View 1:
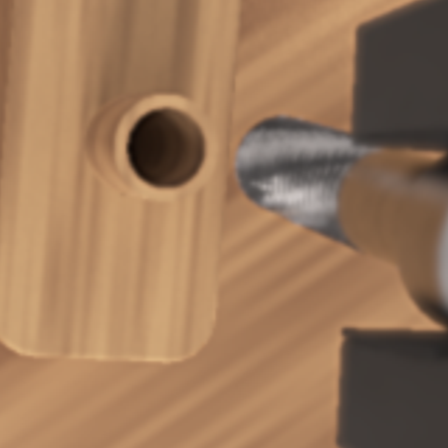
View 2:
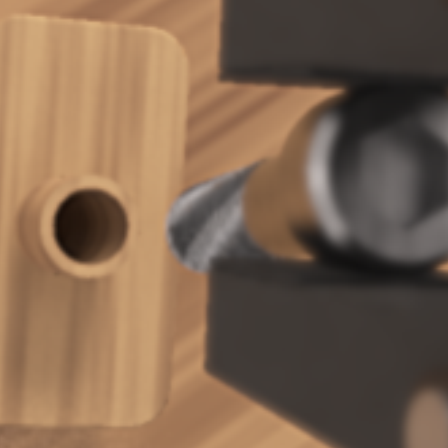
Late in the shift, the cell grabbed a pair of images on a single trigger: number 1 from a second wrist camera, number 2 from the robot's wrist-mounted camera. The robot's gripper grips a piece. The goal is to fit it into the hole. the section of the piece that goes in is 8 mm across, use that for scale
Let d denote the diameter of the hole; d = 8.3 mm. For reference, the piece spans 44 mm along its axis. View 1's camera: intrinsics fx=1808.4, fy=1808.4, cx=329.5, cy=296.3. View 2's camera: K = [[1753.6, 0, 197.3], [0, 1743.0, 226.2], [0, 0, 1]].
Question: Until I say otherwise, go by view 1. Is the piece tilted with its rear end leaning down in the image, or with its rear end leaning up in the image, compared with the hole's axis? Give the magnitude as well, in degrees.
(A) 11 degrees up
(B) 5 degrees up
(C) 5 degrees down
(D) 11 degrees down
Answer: C
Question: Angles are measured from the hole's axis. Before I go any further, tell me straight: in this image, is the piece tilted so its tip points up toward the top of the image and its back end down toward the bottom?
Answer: Yes
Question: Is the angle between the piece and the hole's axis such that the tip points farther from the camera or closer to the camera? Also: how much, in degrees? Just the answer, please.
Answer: closer, 3 degrees
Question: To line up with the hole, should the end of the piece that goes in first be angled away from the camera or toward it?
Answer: away
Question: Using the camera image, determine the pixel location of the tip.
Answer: [278, 162]
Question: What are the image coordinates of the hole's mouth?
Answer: [166, 148]
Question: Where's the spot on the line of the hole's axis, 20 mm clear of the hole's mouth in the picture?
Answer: [225, 155]
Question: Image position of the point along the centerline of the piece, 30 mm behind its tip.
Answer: [439, 221]
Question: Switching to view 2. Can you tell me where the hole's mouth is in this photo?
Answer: [90, 226]
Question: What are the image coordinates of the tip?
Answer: [208, 229]
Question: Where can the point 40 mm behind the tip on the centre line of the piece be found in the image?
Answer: [386, 179]
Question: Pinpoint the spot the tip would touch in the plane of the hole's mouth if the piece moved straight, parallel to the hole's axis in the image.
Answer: [97, 226]
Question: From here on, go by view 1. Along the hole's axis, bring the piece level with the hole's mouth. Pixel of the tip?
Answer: [159, 148]
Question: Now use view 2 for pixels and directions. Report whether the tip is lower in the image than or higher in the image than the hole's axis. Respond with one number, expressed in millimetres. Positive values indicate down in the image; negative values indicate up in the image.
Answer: 0
